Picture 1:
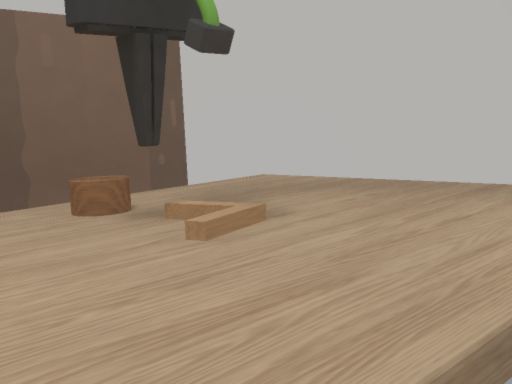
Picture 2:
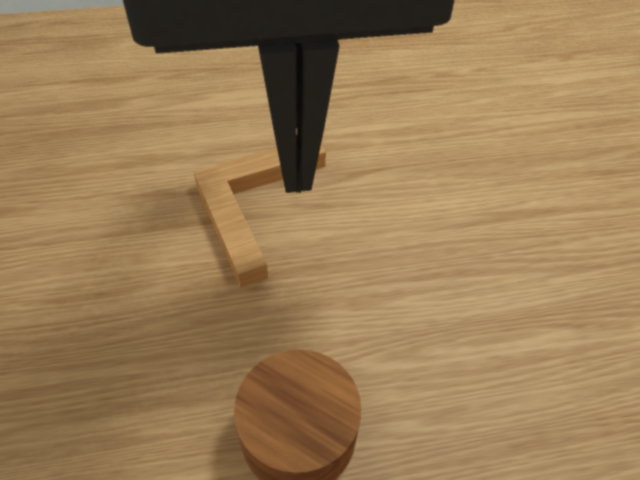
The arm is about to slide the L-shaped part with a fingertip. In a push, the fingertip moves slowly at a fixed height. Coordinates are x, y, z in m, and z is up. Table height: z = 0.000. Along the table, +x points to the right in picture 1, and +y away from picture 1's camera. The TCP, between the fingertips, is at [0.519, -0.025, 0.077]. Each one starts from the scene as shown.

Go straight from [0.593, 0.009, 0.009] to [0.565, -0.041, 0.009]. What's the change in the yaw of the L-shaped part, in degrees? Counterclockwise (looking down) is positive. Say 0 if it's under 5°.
22

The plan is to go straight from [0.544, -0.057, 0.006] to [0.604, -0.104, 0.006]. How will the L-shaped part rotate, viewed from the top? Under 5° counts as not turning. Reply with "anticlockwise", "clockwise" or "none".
anticlockwise

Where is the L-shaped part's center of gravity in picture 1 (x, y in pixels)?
[217, 215]

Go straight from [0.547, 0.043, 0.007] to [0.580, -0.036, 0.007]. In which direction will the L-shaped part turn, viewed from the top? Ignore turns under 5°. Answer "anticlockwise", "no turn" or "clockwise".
anticlockwise

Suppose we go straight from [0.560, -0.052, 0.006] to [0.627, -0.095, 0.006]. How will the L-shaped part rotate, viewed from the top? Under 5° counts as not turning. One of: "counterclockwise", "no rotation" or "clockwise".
counterclockwise

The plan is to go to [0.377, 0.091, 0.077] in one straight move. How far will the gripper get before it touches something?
All the way
